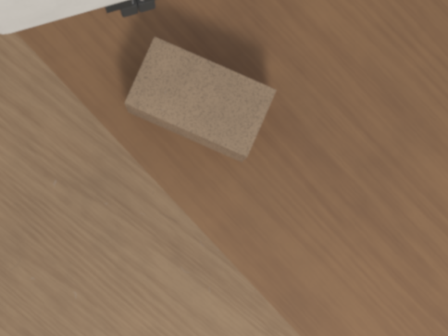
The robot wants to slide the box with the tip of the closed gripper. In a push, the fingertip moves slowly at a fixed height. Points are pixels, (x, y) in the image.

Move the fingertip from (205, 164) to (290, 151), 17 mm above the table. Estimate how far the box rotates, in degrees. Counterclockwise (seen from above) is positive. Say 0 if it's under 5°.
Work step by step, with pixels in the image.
In the image, it goes mostly right.
The center of mass is at (199, 101).
The push's line passes below the center of mass.
Pushing right, below the center of mass, turns it counterclockwise.
Answer: 14
